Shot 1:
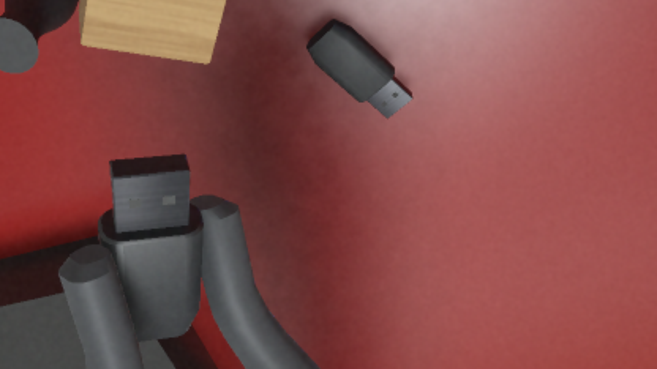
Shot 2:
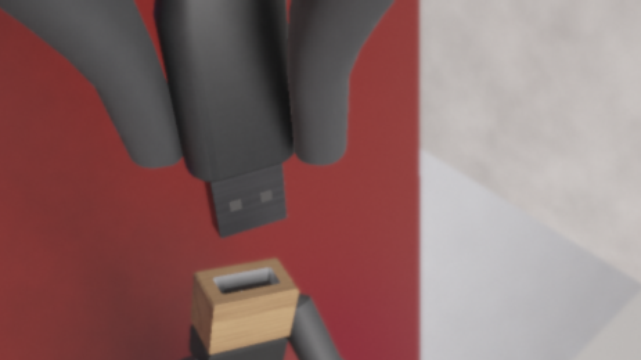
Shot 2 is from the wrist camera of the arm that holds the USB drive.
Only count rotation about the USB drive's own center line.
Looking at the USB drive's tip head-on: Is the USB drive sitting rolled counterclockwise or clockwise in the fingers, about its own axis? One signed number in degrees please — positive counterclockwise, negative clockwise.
-25
